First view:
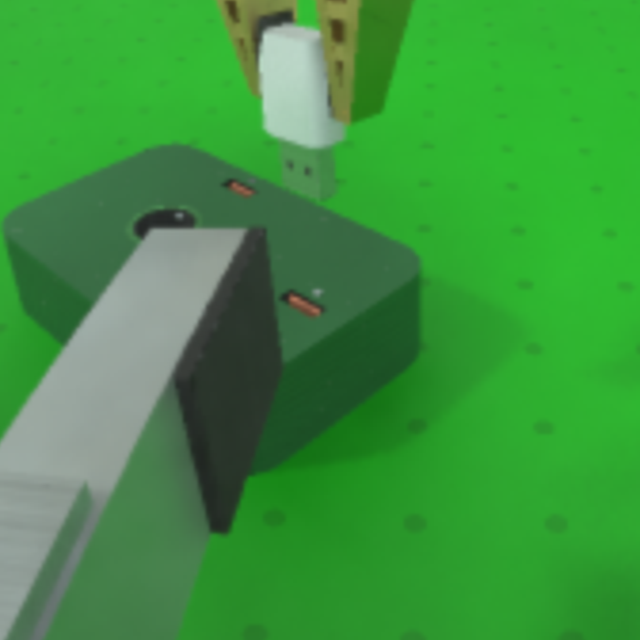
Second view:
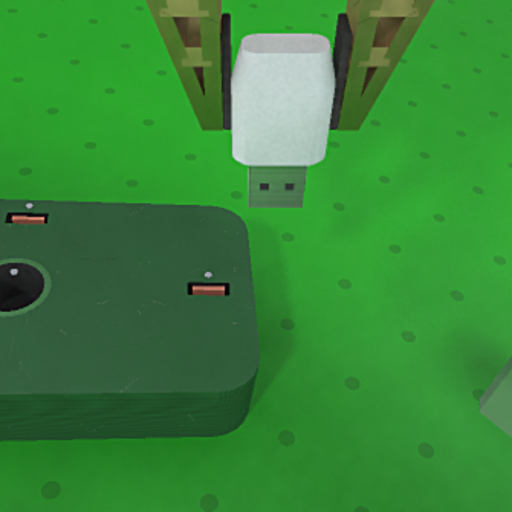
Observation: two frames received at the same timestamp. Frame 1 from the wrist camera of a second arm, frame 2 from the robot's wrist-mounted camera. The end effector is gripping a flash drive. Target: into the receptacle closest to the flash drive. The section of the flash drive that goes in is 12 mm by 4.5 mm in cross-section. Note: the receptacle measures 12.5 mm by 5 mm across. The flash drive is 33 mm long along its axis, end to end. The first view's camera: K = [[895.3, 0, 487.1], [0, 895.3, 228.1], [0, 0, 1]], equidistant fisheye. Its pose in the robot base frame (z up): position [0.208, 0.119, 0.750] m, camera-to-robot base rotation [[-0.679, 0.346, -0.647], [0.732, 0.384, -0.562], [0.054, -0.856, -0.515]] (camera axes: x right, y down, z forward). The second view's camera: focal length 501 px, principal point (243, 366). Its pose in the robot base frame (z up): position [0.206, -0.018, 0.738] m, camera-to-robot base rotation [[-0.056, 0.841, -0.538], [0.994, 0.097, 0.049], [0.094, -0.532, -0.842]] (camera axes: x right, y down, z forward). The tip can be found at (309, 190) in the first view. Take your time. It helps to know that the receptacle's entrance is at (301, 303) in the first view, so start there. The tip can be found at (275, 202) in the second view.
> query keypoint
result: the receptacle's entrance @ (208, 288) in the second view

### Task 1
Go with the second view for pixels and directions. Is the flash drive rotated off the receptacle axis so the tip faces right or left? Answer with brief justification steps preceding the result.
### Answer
Tip at (275, 202)
30 mm back along its center line: (284, 60)
If it were straight, that would be at (300, 62)
The difference has a component of 16.4 px left
At about 5.73 px/mm, that's 16.4 / 5.73 = 2.9 mm
Its top leans asin(2.9 / 30) = 6° that way, so its tip points right
So: Right
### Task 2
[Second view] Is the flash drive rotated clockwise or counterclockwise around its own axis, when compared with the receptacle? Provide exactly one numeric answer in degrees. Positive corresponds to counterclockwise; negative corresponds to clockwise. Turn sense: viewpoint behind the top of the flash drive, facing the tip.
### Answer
-4
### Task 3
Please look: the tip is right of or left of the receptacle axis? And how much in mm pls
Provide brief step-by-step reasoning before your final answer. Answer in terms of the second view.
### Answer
Tip at (275, 202), receptacle at (208, 288)
Gap along the axis ≈ 38.3 mm
Pushed straight in, it lands at (255, 309)
Its miss has a component of 48.8 px right
Scale that way ≈ 3.44 px/mm
Offset = 48.8 / 3.44 = 14.2 mm
So: Right, 14.2 mm
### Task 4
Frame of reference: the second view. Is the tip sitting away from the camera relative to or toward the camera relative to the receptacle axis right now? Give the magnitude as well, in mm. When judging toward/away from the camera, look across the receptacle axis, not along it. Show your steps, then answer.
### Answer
The second view: tip at (275, 202), receptacle at (208, 288)
The first view: tip at (309, 190), receptacle at (301, 303)
Let g be the gap along the axis, d the offset away from the second view's camera, and s the offset to the right in the second view
s ≈ 14.2 mm
In the second view it looks 20.2 mm out along the axis: 0.66 g + 0.75 d - 0.05 s = 20.2
In the first view it looks 3.2 mm across the axis (right is positive): 0.83 d + 0.55 s = 3.2
Solving: g = 38.0 mm, d = -5.6 mm
So: Toward, 5.6 mm
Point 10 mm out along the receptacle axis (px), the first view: (299, 268)
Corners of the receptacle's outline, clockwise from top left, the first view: (276, 297), (291, 288), (327, 309), (312, 318)
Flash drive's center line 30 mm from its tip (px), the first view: (297, 46)
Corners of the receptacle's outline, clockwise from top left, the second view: (187, 282), (229, 282), (230, 295), (187, 295)
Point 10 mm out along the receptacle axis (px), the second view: (210, 264)
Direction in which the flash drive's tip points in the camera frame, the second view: [0.00, 0.55, 0.83]
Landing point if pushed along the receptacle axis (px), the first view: (319, 341)
